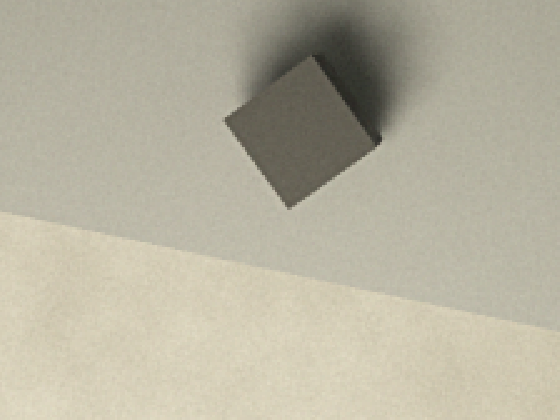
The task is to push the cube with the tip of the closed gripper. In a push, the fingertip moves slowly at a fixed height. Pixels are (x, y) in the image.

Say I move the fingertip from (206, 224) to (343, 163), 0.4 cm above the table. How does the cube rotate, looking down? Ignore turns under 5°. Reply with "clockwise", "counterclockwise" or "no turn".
counterclockwise

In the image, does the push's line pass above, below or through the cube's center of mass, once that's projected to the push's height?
Below it

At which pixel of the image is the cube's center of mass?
(306, 130)

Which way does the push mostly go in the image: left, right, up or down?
right
